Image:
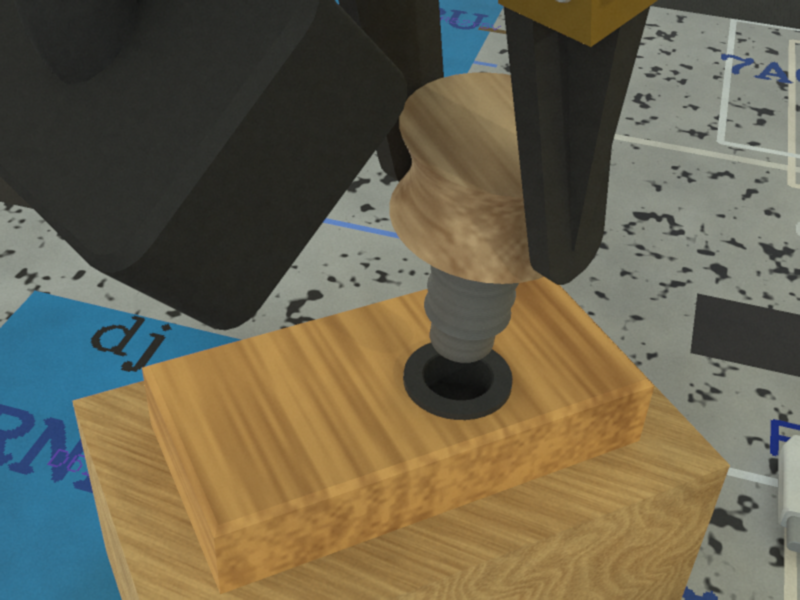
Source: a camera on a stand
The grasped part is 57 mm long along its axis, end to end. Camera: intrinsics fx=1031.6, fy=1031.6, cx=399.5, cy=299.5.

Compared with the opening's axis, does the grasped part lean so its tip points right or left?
Left

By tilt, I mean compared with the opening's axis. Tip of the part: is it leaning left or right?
Left.

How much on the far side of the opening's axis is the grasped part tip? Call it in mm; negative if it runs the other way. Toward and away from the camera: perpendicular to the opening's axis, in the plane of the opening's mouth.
-0.6

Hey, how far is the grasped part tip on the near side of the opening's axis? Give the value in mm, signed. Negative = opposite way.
0.6

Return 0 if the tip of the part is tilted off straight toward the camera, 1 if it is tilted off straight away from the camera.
1

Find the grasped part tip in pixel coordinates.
(461, 339)

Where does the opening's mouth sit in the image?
(458, 374)

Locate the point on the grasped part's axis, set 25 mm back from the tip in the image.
(477, 257)

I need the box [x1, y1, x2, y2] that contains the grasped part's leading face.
[430, 317, 491, 362]

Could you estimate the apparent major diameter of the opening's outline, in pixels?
69

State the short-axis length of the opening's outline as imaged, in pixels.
47

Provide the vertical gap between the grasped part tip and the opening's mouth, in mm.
11.5

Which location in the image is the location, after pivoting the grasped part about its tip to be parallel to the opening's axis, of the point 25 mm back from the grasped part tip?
(470, 250)

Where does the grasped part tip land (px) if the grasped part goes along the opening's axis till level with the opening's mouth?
(457, 376)
